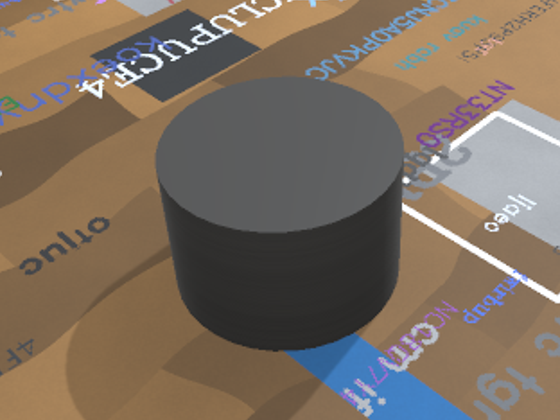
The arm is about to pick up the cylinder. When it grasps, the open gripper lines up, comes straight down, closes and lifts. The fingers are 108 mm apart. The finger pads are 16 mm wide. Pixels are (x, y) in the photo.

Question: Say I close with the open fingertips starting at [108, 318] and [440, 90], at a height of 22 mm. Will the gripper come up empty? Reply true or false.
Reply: false
